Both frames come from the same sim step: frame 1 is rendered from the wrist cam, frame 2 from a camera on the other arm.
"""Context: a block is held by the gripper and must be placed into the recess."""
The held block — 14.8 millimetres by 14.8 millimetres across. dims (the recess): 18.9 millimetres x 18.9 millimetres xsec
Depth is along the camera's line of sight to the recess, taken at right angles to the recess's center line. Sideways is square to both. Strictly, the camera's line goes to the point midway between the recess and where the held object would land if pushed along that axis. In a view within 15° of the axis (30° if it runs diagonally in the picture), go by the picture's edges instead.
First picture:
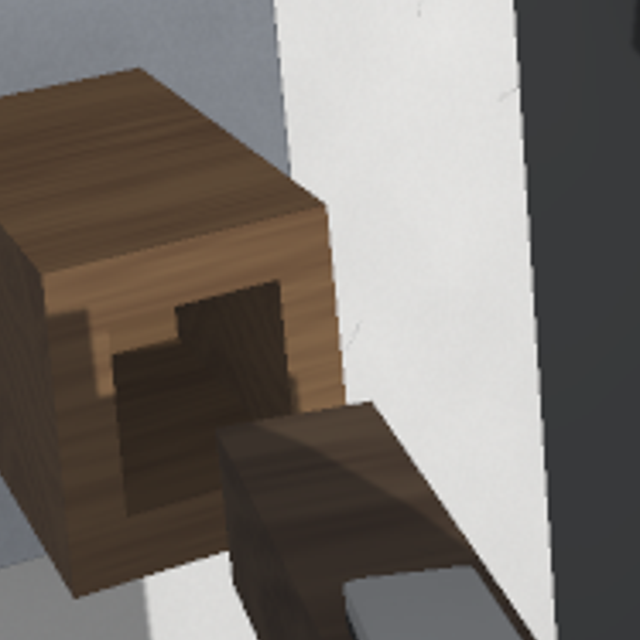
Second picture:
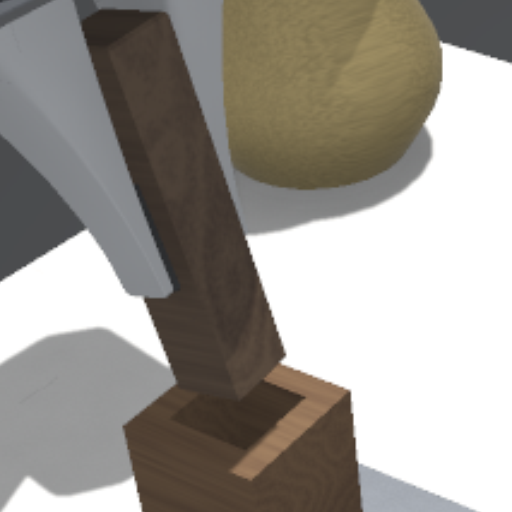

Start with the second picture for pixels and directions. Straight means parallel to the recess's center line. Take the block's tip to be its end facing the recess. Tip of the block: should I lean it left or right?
Left.

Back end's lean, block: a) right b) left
b

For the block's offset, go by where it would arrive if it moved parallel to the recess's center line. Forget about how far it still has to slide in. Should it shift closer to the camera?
No

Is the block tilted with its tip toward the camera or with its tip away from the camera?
It's tilted 5° with its tip toward the camera.
